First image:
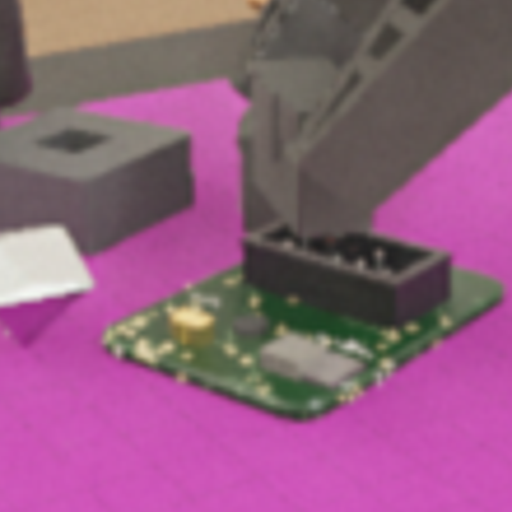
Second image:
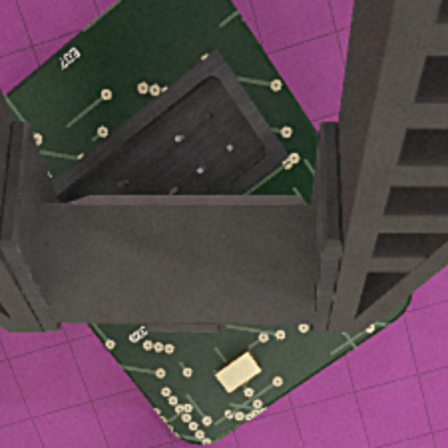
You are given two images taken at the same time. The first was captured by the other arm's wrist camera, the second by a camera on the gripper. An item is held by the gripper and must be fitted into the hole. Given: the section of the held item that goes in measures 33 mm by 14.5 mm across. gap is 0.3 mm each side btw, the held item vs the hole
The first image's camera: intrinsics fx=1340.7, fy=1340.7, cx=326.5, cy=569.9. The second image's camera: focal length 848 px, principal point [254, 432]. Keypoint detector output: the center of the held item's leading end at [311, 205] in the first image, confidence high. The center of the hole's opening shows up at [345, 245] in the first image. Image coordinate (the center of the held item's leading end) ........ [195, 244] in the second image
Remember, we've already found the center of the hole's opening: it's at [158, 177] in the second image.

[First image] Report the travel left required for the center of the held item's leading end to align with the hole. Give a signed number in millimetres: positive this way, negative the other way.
-6.6
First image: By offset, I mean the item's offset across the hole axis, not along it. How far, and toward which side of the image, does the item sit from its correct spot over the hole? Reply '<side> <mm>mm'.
left 6.6mm
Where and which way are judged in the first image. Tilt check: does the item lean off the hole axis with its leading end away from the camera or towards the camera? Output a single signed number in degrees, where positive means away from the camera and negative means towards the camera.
-1
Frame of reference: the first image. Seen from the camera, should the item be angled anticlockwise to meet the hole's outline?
Yes
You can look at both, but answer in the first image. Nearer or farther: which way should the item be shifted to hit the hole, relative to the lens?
Farther
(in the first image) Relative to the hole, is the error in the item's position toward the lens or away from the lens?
Toward the lens
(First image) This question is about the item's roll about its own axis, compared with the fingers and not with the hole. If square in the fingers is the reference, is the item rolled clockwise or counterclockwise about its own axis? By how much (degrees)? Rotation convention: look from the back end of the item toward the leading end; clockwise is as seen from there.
0°
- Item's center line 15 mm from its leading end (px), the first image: [311, 124]
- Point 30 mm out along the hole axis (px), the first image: [346, 90]
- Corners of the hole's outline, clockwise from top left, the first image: [256, 237], [302, 215], [437, 253], [393, 277]
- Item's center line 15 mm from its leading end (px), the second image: [185, 257]
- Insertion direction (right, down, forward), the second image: [0.01, -0.35, 0.94]
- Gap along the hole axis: 11.5 mm
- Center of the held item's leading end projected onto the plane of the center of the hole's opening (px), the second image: [201, 234]
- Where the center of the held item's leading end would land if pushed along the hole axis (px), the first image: [311, 262]
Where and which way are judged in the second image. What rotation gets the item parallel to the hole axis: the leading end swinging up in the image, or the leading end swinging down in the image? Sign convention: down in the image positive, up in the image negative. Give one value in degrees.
-1
